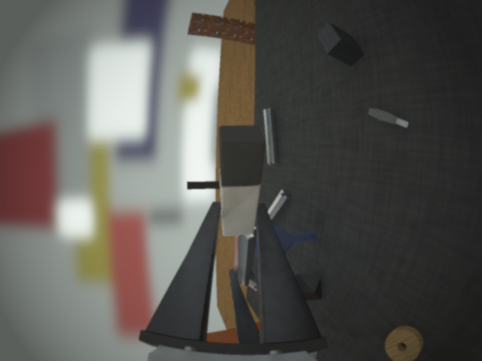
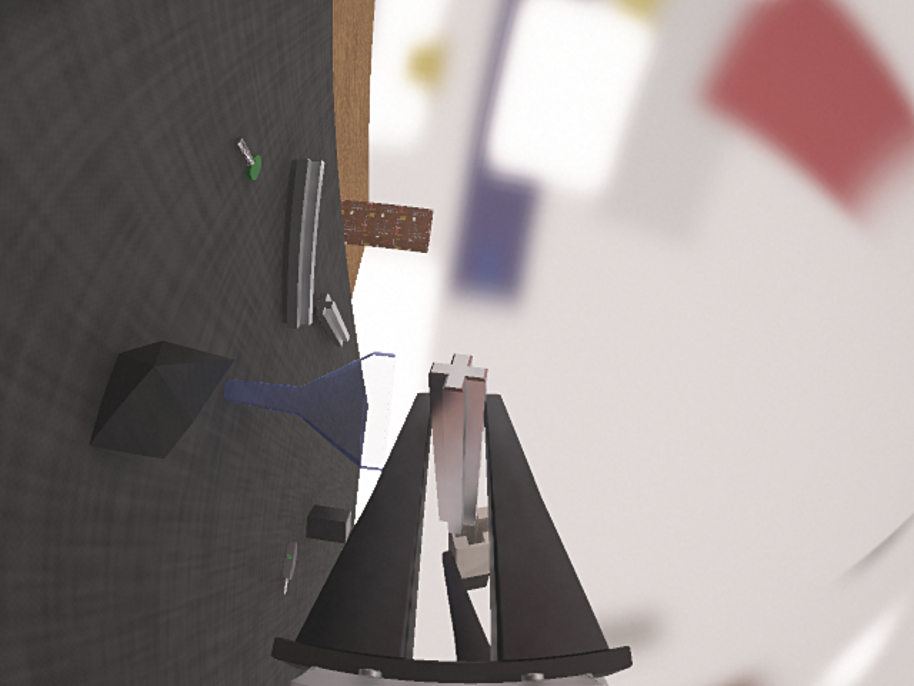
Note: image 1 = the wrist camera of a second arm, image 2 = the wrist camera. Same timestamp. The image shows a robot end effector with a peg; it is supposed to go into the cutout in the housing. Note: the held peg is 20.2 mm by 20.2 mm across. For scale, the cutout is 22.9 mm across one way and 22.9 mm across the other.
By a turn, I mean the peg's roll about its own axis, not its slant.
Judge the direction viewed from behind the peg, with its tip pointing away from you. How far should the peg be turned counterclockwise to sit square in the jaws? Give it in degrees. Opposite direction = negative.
9
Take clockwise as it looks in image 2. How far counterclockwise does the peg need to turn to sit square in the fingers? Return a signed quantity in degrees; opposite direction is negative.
9
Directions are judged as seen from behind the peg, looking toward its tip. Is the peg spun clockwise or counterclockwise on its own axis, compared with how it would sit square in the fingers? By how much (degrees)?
9 deg clockwise
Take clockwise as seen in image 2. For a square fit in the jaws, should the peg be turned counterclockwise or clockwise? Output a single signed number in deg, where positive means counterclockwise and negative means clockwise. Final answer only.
9
